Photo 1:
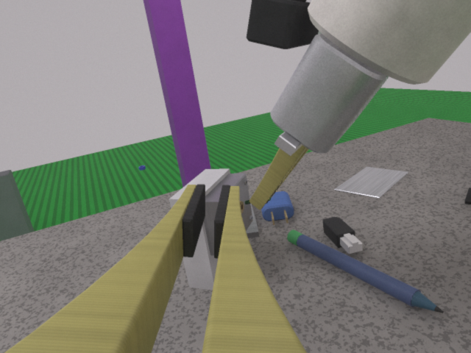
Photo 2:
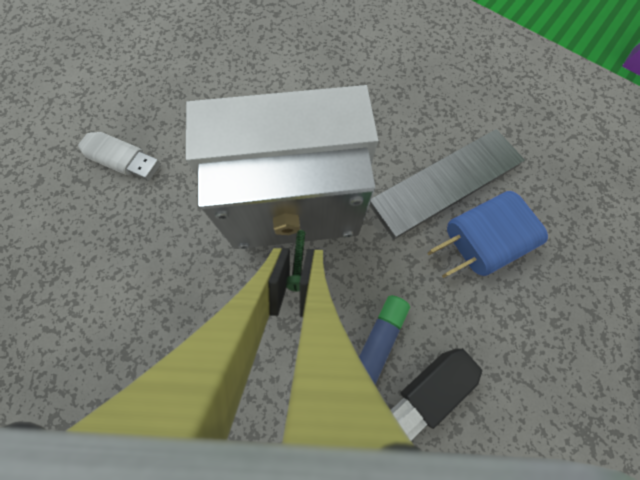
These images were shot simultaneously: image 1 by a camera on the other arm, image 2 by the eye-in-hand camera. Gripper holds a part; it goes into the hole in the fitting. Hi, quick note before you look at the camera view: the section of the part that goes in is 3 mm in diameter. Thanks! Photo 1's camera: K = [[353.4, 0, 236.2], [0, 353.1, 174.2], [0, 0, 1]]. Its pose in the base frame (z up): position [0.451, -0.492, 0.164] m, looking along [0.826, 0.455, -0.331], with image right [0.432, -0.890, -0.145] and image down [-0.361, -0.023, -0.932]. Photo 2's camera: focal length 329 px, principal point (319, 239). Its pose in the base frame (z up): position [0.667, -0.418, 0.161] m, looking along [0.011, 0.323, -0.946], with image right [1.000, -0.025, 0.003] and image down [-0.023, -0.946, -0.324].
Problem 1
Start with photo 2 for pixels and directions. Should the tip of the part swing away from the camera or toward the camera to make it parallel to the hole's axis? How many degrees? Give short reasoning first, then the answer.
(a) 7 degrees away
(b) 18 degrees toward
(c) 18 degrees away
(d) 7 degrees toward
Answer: If it were straight, the part would be seen about 70° from end-on
It's seen about 52° from end-on
Its back end leans 70 - 52 = 18° toward the camera, so its tip points away from the camera
So: b
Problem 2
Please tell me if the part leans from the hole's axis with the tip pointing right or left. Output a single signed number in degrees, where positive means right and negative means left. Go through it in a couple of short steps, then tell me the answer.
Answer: Tip at (301, 232)
20 mm back along its center line: (295, 284)
If it were straight, that would be at (307, 291)
The difference has a component of 11.2 px left
At about 3.25 px/mm, that's 11.2 / 3.25 = 3.4 mm
Its back end leans asin(3.4 / 20) = 10° that way, so its tip points right
So: 10
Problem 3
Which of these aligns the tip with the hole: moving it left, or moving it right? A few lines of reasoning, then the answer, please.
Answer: Tip at (301, 232), hole at (287, 230)
Gap along the axis ≈ 1.6 mm
Pushed straight in, it lands at (300, 227)
Its miss has a component of 13.5 px right
Scale that way ≈ 2.95 px/mm
Offset = 13.5 / 2.95 = 4.6 mm
So: Left
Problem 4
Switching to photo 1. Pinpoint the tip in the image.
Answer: (245, 202)
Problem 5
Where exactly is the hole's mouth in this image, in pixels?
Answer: (242, 207)
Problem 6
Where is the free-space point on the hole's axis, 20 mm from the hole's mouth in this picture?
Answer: (268, 207)
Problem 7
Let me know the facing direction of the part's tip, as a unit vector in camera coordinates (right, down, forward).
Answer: [-0.76, 0.25, 0.60]
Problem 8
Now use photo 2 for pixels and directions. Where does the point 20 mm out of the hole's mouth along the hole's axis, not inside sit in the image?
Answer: (292, 288)
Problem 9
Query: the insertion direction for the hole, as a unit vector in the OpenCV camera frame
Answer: [-0.12, -0.94, 0.32]
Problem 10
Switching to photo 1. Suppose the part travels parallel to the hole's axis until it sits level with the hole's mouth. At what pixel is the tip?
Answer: (243, 202)
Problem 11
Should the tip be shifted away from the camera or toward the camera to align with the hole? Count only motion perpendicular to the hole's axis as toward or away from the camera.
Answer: Toward
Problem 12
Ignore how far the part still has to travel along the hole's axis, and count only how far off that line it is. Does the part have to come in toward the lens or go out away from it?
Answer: in
